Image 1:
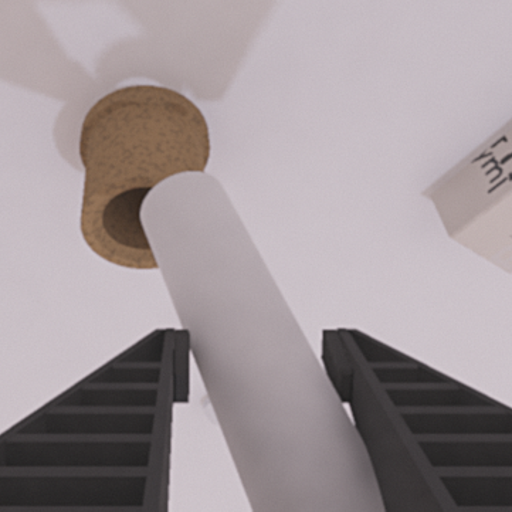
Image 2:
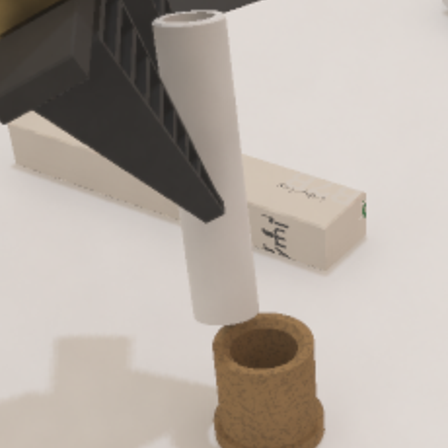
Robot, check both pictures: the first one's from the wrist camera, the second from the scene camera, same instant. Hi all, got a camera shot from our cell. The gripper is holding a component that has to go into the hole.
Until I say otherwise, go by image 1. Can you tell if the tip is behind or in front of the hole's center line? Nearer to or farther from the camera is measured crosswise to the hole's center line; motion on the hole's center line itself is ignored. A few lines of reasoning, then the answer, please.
Image 1: tip at [183, 207], hole at [145, 225]
Image 2: tip at [226, 312], hole at [263, 342]
Let g be the gap along the axis, d the offset away from image 1's camera, and s the offset to the right in image 1
s ≈ 8.2 mm
In image 1 it looks -3.7 mm out along the axis: 0.7 g + 0.72 d - 0.03 s = -3.7
In image 2 it looks -9.4 mm across the axis (right is positive): 1.0 d + 0.02 s = -9.4
Solving: g = 4.9 mm, d = -9.6 mm
Final answer: in front
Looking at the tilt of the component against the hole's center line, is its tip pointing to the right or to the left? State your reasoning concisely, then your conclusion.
Tip at [183, 207]
50 mm back along its center line: [280, 415]
If it were straight, that would be at [197, 435]
The difference has a component of 83.4 px to the right
At about 6.66 px/mm, that's 83.4 / 6.66 = 12.5 mm
Its rear end leans asin(12.5 / 50) = 14° that way, so its tip points to the left
Final answer: left
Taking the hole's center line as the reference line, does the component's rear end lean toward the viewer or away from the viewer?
toward
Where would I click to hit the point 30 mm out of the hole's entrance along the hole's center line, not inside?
[144, 340]
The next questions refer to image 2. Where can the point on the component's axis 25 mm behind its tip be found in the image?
[215, 223]
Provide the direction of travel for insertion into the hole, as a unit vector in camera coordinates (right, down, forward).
[0.02, 0.70, 0.72]
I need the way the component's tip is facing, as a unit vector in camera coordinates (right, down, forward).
[0.08, 0.85, 0.52]
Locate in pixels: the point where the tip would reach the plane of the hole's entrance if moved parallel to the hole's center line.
[227, 326]
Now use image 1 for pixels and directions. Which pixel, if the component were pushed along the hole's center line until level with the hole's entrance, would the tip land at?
[182, 191]
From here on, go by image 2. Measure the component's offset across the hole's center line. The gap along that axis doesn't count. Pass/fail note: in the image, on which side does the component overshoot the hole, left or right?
Left
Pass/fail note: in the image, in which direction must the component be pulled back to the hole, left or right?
Right
